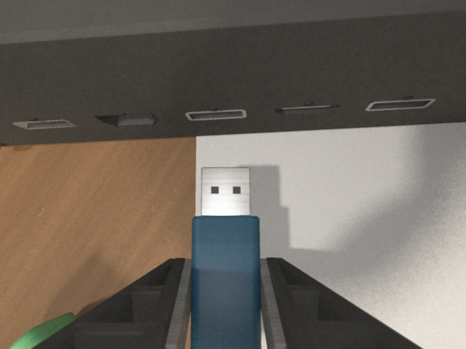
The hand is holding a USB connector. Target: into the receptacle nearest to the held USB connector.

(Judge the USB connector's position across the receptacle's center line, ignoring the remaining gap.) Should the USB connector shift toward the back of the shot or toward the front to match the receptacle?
Toward the front

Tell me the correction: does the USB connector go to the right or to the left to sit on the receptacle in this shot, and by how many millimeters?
To the left, 1.9 millimeters

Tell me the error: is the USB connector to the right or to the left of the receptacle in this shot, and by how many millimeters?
To the right, 1.9 millimeters

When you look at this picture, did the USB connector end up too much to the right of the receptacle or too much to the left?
right

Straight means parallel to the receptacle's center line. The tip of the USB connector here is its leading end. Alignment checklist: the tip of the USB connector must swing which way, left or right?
left

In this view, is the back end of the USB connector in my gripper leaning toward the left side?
Yes
